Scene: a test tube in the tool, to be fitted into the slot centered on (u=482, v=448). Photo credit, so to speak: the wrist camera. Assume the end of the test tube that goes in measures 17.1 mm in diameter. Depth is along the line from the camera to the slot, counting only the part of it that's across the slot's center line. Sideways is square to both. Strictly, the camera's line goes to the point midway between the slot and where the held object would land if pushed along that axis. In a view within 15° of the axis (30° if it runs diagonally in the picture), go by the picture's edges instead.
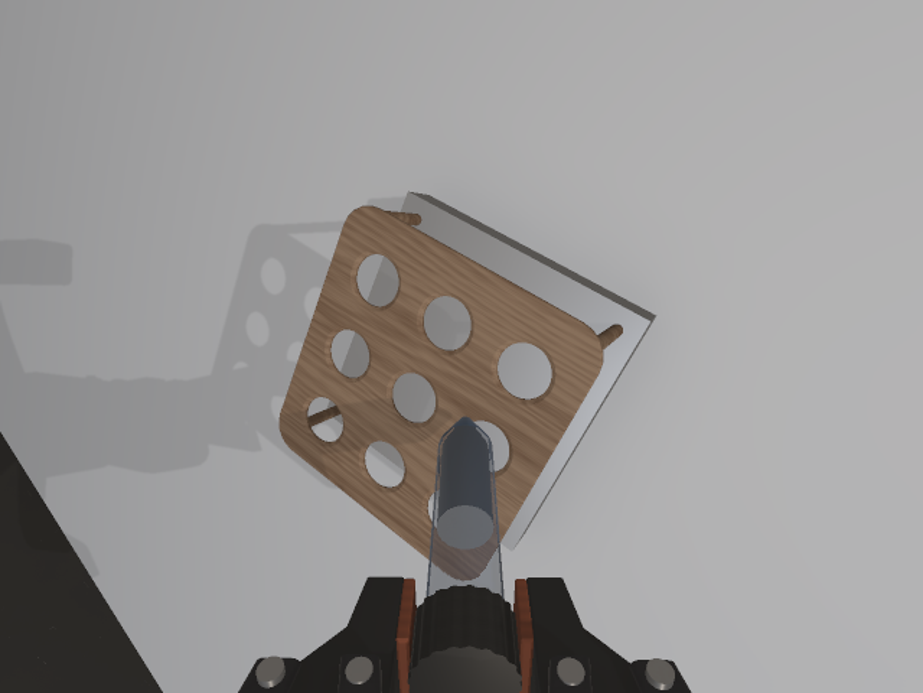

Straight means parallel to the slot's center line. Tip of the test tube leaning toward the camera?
No
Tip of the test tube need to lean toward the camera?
Yes
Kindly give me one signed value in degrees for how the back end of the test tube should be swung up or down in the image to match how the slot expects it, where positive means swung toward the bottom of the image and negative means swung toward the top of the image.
-27.1°
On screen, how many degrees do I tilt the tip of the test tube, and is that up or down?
27.1°, down
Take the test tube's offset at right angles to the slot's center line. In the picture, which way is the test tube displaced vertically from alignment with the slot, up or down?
Up
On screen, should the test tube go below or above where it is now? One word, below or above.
below
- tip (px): (465,421)
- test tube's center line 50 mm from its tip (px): (465,528)
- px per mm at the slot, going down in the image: 2.9
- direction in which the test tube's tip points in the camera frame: [0.01, -0.41, 0.91]
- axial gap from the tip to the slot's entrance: 0.63 cm
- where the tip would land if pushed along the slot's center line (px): (473,416)
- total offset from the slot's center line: 1.16 cm
